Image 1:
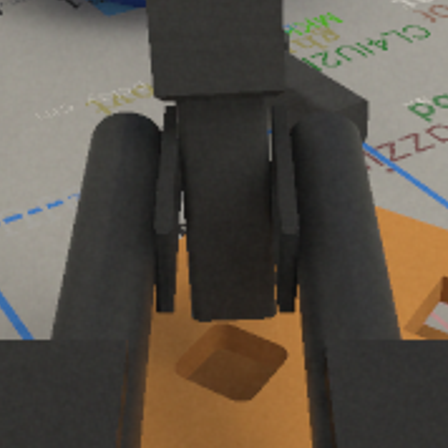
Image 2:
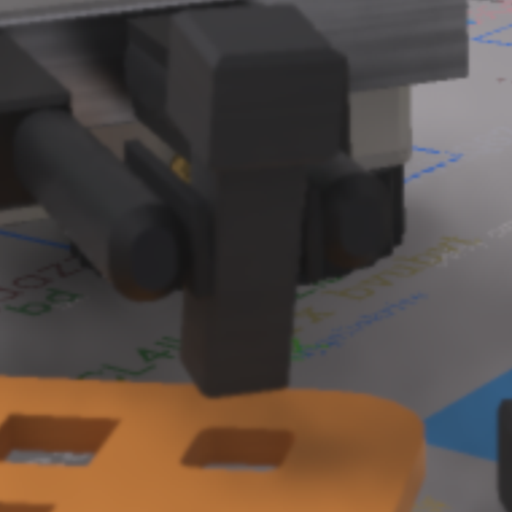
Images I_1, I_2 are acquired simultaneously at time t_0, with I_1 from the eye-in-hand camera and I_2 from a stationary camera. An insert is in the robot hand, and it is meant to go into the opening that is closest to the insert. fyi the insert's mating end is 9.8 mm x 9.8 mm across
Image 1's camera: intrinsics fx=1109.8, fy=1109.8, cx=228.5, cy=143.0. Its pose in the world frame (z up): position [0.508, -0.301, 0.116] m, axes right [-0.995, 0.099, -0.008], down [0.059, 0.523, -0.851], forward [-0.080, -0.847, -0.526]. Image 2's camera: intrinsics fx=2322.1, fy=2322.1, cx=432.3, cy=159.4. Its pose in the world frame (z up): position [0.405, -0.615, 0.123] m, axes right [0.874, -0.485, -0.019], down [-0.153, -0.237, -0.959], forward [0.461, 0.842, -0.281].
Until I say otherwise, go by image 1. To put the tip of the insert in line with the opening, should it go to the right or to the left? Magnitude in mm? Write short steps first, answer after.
Bottom at (234, 299), opening at (231, 360)
Gap along the axis ≈ 9.2 mm
Pushed straight in, it lands at (234, 357)
Its miss has a component of 2.9 px to the right
Scale that way ≈ 8.2 px/mm
Offset = 2.9 / 8.2 = 0.4 mm
Answer: 0.4 mm left
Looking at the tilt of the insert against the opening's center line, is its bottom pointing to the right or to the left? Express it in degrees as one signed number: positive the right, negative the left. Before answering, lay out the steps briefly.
Bottom at (234, 299)
30 mm back along its center line: (219, 54)
If it were straight, that would be at (232, 74)
The difference has a component of 13.4 px to the left
At about 9.45 px/mm, that's 13.4 / 9.45 = 1.4 mm
Its tail end leans asin(1.4 / 30) = 3° that way, so its bottom points to the right
Answer: 3
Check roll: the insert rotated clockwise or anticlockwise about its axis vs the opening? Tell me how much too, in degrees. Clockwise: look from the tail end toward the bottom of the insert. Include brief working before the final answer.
Across its bottom, its midline runs from (192, 301) to (275, 297)
Matched to the opening, that would run from (200, 290) to (269, 308)
So it's rolled about 33° anticlockwise
Answer: 33 degrees anticlockwise
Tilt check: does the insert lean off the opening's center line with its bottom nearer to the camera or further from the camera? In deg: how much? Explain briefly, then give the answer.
If it were straight, the insert would be seen about 50° from end-on
It's seen about 61° from end-on
Its tail end leans 61 - 50 = 11° further from the camera, so its bottom points nearer to the camera
Answer: 11 degrees nearer
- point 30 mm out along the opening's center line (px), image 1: (229, 152)
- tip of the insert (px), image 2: (233, 371)
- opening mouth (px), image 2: (239, 448)
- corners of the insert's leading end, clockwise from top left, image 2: (176, 354), (261, 343), (292, 388), (204, 400)
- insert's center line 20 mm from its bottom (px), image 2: (245, 203)
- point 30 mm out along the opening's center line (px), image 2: (226, 182)
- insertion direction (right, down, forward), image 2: [0.02, 0.96, 0.28]
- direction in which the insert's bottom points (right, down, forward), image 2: [-0.10, 0.90, 0.42]
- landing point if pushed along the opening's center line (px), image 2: (237, 450)
